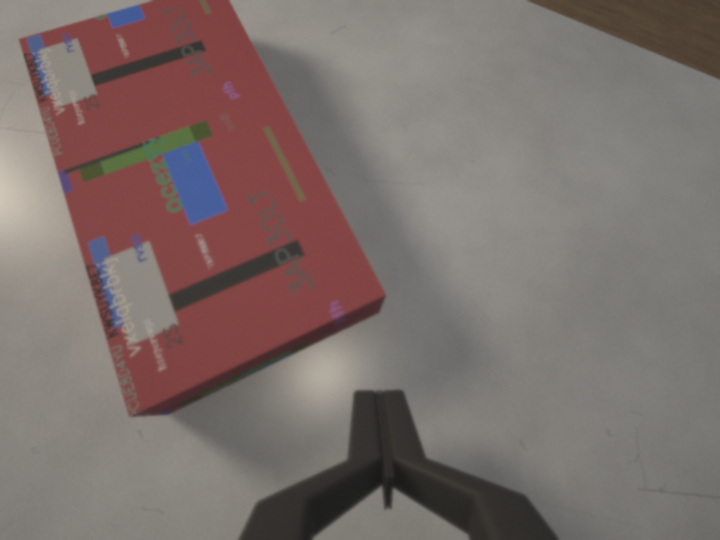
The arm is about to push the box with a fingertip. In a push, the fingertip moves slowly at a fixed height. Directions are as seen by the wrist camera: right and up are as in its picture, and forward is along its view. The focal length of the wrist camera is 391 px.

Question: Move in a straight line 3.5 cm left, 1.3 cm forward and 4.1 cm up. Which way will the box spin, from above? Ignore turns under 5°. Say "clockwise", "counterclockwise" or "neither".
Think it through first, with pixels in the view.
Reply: The push goes from [378, 404] to [266, 262].
In the view, it goes mostly up.
The center of mass is at [196, 174]. Projected to the push's height, it's at [192, 167].
The push's line passes through the center of mass.
Pushing up, through the center of mass, slides it with almost no turn.
Answer: neither
